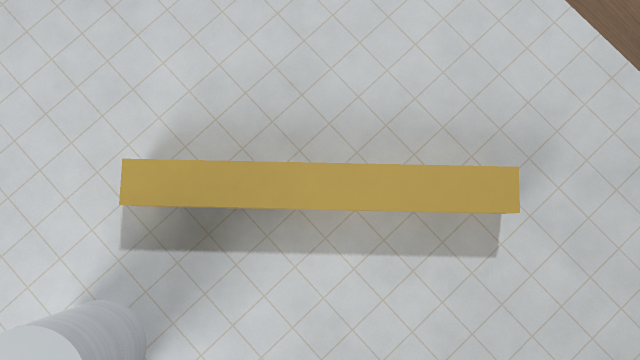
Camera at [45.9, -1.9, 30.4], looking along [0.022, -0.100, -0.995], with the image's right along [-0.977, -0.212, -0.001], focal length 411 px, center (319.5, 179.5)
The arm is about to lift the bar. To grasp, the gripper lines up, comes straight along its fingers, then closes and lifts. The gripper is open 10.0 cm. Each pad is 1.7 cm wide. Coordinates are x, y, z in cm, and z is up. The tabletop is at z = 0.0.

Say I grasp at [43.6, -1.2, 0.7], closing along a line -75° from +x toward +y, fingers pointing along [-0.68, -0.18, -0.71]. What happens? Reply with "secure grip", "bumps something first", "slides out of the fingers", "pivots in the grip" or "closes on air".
bumps something first
